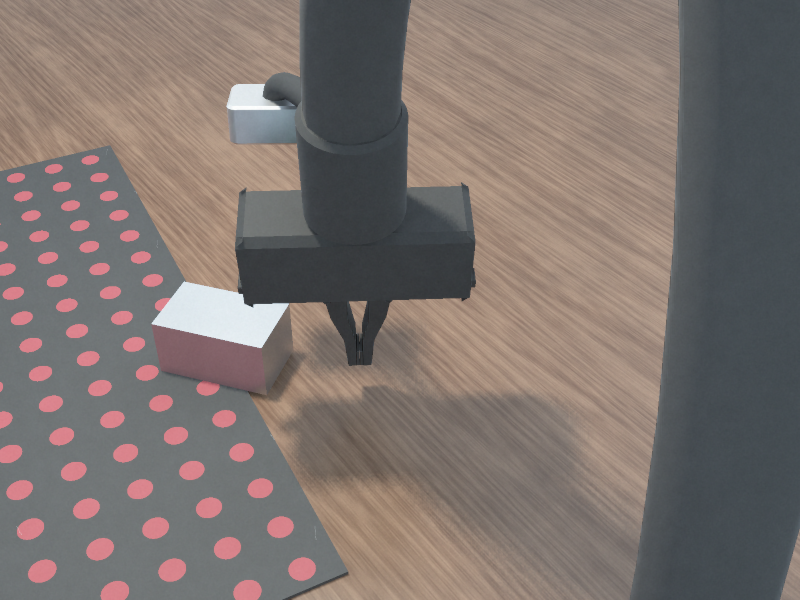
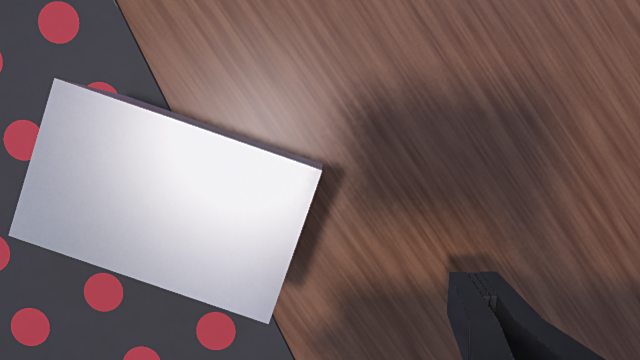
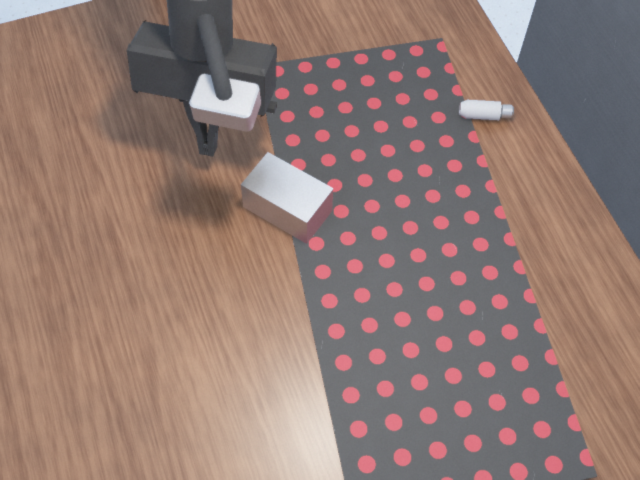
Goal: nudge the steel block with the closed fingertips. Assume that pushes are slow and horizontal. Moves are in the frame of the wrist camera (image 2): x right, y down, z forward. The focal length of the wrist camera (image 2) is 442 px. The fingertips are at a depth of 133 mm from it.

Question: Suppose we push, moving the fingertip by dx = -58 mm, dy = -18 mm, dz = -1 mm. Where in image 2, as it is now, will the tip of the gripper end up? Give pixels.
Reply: (277, 232)

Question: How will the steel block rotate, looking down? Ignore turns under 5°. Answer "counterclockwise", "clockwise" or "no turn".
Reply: no turn
